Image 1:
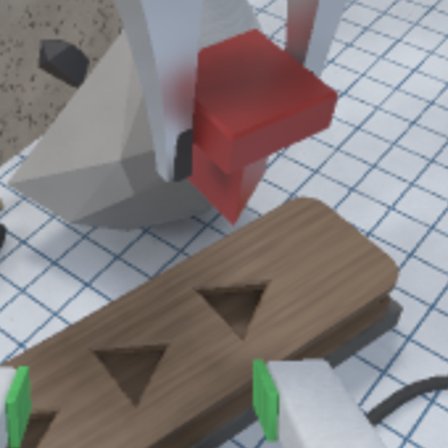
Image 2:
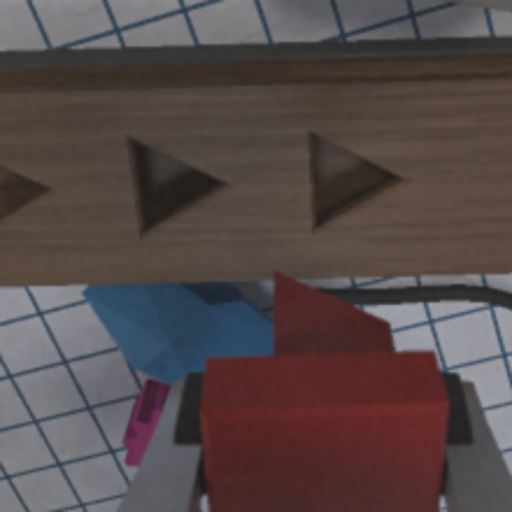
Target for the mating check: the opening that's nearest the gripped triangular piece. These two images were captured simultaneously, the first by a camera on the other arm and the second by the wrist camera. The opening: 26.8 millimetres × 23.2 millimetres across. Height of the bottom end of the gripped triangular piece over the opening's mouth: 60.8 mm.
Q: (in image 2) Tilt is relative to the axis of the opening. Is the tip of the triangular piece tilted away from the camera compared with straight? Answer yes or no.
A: no
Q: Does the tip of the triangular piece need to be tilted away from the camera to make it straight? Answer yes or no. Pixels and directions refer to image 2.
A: yes
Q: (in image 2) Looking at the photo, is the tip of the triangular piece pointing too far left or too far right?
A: It's pointing too far left.
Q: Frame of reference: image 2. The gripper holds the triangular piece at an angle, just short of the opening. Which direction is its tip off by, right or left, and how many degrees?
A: Left, 3.0 degrees
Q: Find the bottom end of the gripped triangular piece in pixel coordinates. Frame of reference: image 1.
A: x=227, y=190
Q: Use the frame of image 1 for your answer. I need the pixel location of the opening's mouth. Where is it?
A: x=235, y=301
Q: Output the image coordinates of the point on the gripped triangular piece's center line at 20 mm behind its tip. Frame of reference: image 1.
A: x=235, y=139
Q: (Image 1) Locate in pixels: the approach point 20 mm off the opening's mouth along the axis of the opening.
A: x=238, y=266
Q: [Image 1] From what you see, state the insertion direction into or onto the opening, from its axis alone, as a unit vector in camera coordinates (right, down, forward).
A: [0.05, 0.63, 0.77]
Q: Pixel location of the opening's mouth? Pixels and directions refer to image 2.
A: x=344, y=183
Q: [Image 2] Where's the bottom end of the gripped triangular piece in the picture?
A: x=313, y=324
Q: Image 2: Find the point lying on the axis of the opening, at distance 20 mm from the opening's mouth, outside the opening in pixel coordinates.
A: x=346, y=220
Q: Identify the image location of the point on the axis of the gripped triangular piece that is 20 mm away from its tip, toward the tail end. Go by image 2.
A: x=318, y=400
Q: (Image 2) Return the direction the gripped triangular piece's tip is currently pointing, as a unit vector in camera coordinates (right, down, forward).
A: [-0.05, -0.42, 0.90]
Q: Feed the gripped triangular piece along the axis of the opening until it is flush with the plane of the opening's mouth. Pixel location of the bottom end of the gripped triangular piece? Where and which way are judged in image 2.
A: x=315, y=183
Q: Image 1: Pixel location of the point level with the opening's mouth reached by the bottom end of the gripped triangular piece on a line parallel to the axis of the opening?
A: x=219, y=310
